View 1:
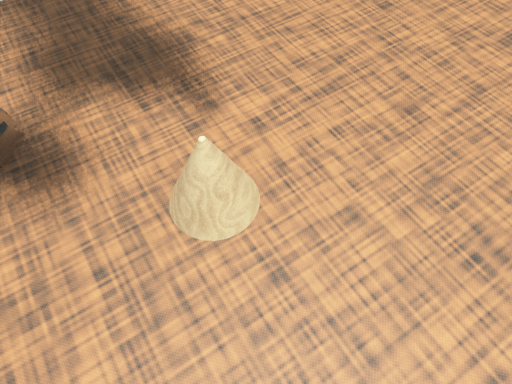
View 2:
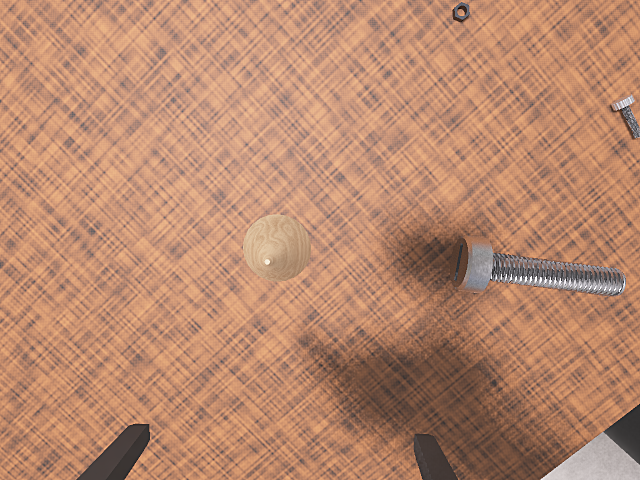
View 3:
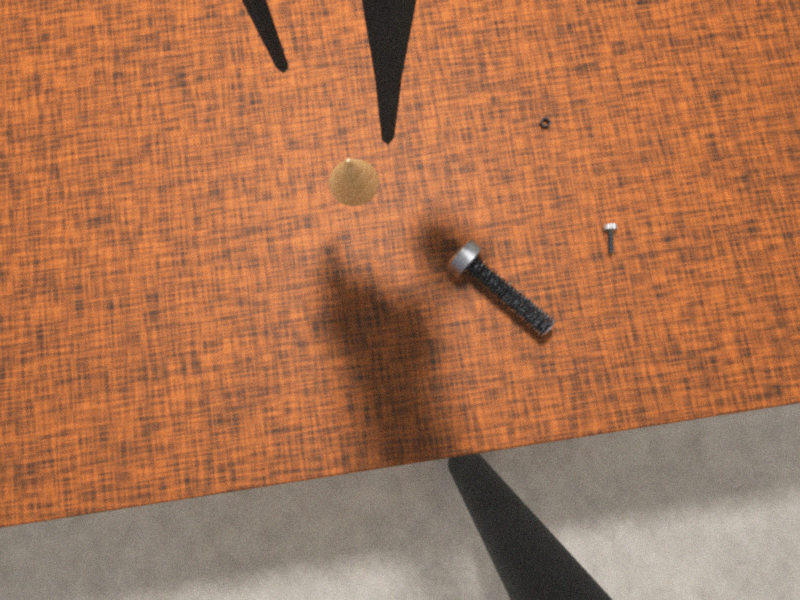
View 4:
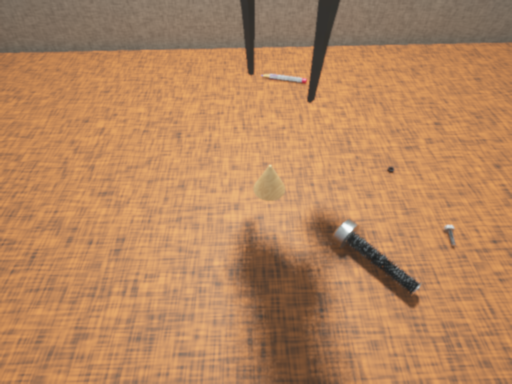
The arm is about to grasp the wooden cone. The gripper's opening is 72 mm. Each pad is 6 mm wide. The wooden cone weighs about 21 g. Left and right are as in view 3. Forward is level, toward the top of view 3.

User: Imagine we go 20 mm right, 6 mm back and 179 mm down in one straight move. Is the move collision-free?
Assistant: No
